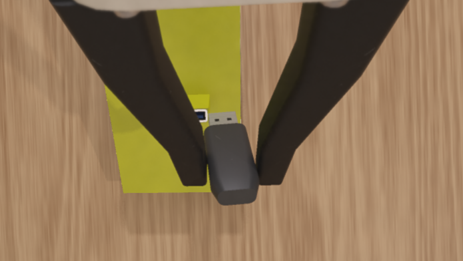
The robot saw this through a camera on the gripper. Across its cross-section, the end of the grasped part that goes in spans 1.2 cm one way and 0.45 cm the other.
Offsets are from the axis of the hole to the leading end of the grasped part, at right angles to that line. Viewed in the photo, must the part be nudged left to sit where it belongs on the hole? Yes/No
Yes
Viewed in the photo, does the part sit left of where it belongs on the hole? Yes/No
No
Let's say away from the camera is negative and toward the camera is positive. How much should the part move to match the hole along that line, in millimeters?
-8.2 mm
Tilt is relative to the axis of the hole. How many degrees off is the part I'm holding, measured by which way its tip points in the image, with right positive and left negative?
-8°
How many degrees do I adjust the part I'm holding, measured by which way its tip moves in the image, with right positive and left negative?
8°
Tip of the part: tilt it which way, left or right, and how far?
8° to the right
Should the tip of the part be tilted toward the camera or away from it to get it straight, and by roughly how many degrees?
Away from the camera, 9°
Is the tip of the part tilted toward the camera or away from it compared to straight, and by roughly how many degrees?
Toward the camera, 9°
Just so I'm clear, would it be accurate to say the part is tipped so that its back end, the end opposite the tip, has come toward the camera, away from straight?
No
